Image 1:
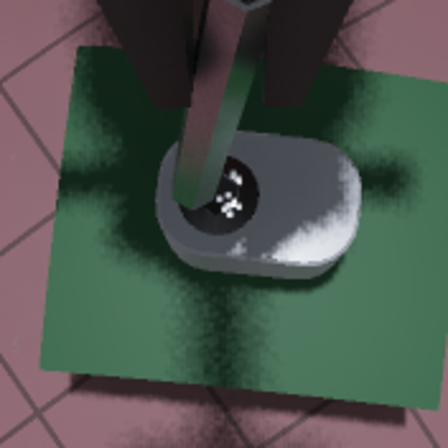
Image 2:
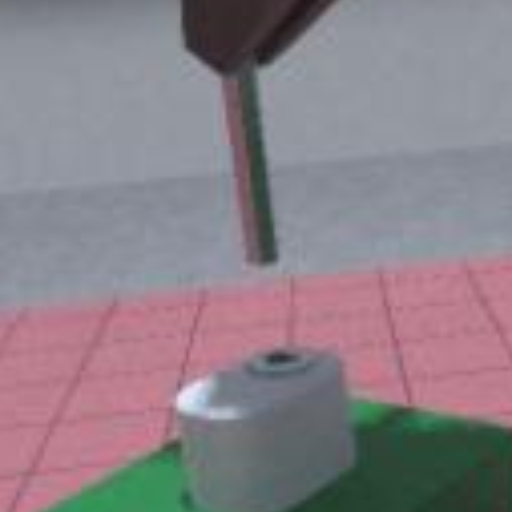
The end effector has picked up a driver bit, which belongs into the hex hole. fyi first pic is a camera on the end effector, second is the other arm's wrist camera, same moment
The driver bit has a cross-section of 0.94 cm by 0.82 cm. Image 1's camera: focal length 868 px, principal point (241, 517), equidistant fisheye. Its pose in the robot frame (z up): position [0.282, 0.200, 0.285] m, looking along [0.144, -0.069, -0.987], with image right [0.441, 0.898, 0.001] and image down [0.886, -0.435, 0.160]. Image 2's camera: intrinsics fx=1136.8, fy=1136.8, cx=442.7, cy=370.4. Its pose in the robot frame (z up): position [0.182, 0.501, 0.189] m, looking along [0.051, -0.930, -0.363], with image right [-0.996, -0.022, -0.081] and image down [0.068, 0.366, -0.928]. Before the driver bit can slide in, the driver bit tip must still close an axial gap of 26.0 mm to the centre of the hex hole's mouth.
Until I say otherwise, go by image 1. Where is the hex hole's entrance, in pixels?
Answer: (218, 193)
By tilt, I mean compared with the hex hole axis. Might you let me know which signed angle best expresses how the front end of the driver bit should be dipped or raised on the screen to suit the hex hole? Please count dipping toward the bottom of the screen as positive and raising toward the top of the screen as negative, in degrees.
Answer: -7°
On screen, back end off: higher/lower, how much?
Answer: Higher, 7°
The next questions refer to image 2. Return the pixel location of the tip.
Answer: (263, 259)
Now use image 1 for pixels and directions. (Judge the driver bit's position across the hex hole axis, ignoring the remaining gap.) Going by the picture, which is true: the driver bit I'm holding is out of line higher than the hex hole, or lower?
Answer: lower
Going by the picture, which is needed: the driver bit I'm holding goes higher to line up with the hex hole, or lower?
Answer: higher
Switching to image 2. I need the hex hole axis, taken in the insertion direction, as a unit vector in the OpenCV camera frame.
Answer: [0.08, 0.93, 0.36]
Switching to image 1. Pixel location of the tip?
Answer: (192, 189)
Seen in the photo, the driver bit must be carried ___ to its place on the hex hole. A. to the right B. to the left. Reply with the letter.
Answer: A
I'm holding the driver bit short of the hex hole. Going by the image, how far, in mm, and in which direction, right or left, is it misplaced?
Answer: 4.5 mm, left
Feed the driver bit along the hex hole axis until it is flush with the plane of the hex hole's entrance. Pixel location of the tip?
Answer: (198, 213)
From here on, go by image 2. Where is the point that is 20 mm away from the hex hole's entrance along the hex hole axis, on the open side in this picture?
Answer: (271, 287)
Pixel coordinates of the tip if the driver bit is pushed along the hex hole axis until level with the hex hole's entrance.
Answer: (276, 350)
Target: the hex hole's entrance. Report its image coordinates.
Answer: (281, 357)
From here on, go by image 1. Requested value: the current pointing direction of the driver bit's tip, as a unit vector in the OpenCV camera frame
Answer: [-0.13, -0.04, 0.99]
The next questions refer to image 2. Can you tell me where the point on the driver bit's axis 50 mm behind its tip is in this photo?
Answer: (239, 74)
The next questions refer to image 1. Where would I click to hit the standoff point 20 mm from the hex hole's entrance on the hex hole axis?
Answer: (215, 174)
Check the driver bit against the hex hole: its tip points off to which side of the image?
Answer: Left
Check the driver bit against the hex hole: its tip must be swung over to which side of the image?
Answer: Right
